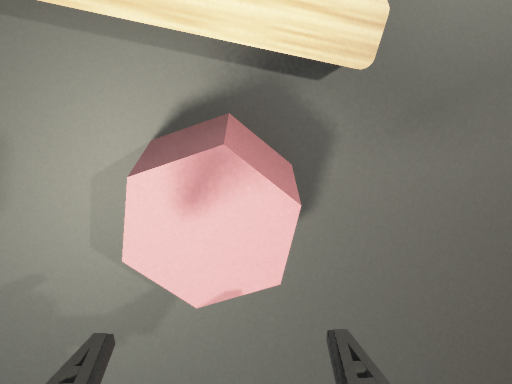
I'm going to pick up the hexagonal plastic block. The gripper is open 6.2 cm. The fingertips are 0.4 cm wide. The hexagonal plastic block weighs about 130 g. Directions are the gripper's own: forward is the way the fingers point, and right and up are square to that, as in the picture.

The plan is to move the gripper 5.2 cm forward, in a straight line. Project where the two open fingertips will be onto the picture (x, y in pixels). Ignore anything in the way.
[152, 241] and [305, 239]

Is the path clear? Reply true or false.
false

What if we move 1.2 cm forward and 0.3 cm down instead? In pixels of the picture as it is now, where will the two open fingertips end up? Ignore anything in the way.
[127, 318] and [320, 315]

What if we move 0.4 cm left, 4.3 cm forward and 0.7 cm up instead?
[134, 239] and [298, 237]

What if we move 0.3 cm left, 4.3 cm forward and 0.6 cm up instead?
[137, 241] and [301, 239]
